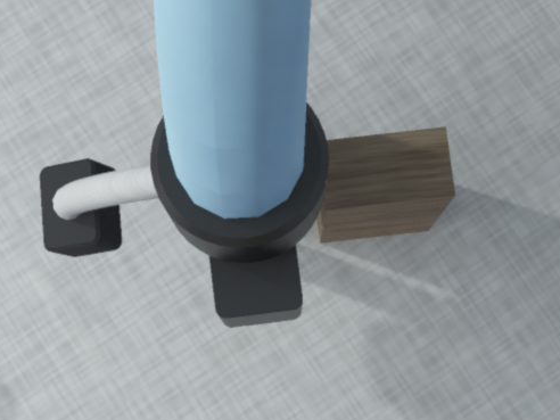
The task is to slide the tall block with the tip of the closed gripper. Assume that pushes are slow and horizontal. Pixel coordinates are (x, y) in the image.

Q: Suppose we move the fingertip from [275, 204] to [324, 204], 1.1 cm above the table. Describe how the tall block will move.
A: It slides along with almost no turn.
